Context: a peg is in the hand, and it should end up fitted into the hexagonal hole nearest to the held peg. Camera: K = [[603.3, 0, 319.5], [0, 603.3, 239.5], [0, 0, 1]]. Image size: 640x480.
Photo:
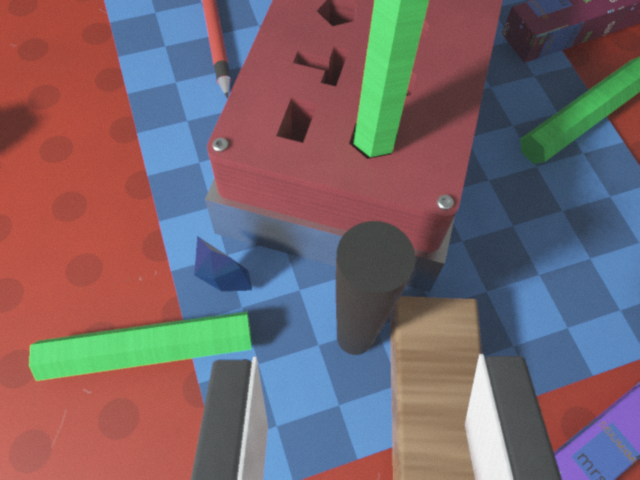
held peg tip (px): (375, 139)
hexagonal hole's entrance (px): (373, 138)
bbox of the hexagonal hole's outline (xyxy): [349, 119, 397, 158]
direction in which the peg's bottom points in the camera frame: [-0.04, 0.46, 0.89]
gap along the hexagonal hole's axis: 2.1 mm

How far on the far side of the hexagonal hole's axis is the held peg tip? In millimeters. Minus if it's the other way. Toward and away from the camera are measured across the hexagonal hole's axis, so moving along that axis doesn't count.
-1.6

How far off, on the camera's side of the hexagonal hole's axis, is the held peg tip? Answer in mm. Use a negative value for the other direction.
1.6

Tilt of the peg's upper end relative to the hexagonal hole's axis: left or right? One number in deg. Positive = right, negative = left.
0

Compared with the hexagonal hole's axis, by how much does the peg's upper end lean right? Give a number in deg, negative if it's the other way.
0
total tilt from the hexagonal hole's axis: 1 deg
